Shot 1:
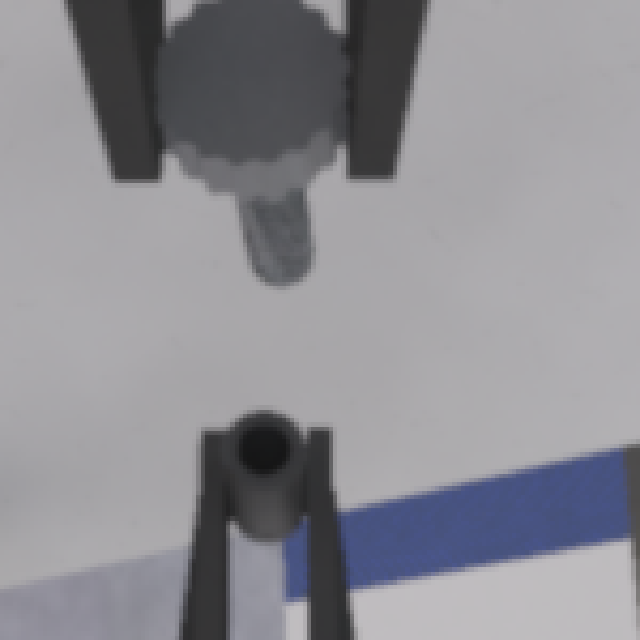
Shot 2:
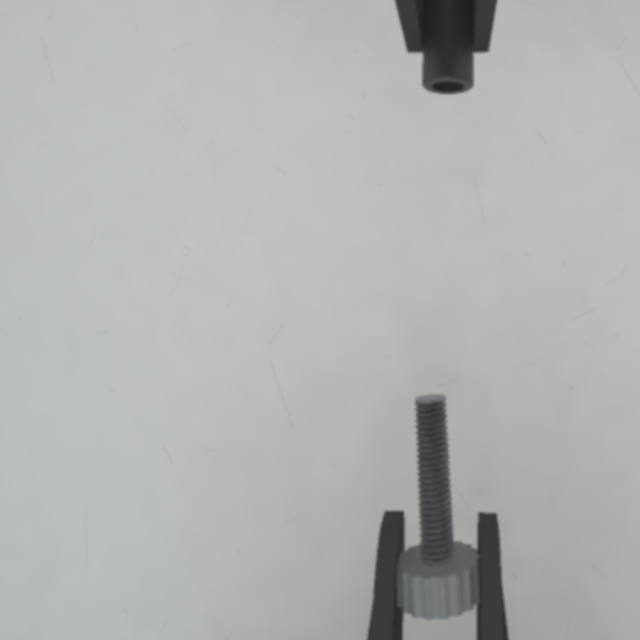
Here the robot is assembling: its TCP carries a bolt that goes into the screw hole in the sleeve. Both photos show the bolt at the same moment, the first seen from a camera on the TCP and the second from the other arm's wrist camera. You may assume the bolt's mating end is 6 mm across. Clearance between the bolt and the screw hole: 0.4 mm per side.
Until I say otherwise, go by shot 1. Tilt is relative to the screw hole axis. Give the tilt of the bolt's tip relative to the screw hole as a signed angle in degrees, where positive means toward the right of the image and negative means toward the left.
+3°
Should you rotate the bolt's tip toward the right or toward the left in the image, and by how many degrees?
Toward the left, 3°
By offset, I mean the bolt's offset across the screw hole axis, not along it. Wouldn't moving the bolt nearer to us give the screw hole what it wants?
No
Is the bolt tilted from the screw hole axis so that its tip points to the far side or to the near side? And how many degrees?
far side, 1°
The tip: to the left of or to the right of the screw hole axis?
right
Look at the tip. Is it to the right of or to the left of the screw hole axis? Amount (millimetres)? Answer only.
right, 3.0 mm
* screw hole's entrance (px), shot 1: [263, 449]
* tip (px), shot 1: [282, 258]
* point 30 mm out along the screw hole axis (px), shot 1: [256, 356]
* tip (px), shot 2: [430, 396]
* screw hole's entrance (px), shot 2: [448, 86]
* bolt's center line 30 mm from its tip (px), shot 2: [439, 587]
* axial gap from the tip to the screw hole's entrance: 59.9 mm
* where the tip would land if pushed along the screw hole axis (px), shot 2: [431, 81]
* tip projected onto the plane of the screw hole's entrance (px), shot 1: [289, 472]
